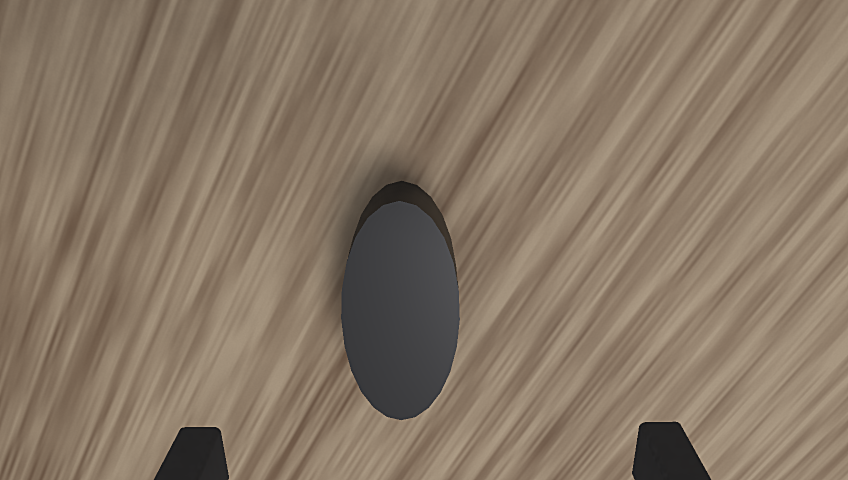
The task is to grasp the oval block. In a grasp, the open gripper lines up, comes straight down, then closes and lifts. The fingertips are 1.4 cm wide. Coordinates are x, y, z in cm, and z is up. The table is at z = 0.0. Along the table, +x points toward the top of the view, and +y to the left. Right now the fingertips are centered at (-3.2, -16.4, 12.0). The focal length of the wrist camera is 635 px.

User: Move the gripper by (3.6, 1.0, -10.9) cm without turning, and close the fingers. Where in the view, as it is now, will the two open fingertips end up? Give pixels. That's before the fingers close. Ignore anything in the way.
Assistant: (270, 175) and (532, 171)

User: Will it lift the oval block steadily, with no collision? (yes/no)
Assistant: no
